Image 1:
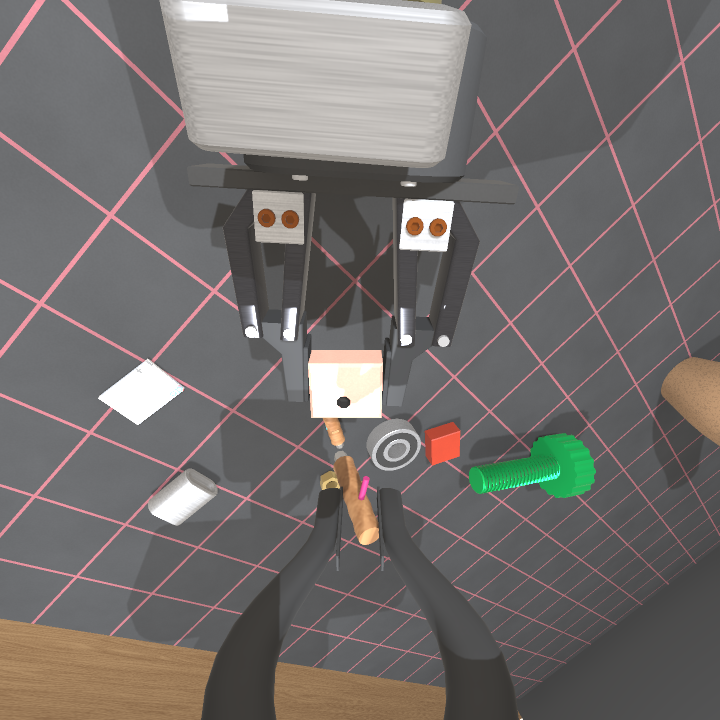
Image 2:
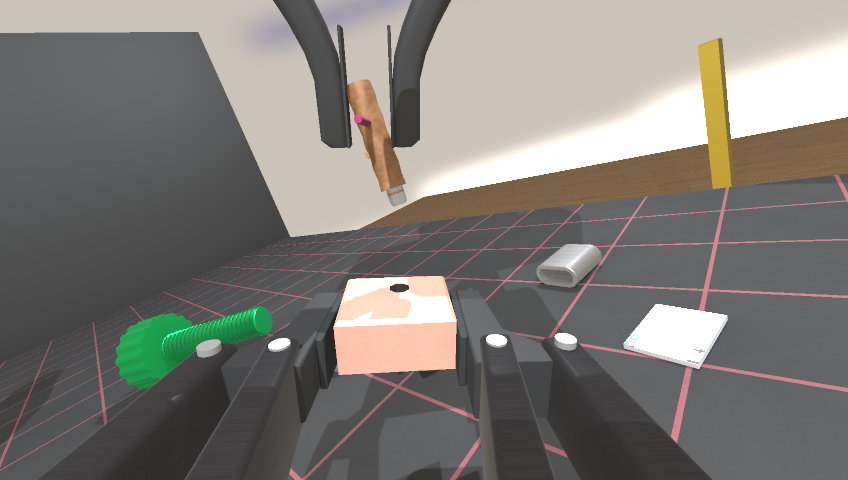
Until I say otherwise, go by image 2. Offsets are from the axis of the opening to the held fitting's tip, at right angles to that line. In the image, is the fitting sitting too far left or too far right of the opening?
Right
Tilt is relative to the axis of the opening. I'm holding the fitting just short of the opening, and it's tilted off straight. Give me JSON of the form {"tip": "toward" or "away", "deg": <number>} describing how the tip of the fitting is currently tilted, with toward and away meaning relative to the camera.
{"tip": "toward", "deg": 9.3}
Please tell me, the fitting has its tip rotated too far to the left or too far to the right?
Too far to the right.
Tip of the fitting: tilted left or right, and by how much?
Right by 17.8°
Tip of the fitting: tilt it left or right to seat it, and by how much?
Left by 17.8°
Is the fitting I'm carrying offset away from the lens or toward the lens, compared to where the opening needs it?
It's offset away from the lens.
